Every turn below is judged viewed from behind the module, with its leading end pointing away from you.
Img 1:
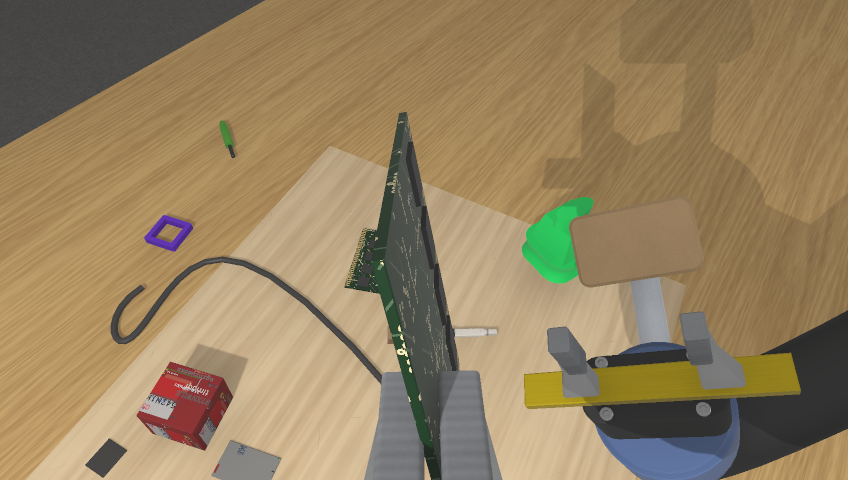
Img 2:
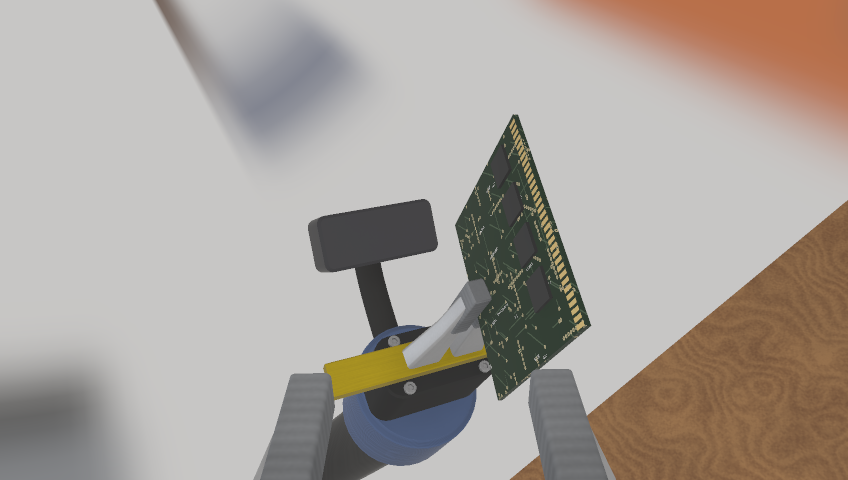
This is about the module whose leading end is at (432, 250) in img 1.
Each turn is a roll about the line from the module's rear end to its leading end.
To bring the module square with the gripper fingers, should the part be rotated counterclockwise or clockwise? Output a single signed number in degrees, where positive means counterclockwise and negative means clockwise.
-10
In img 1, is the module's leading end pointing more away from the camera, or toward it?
away
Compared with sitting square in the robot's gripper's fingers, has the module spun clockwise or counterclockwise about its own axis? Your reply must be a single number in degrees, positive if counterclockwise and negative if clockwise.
10
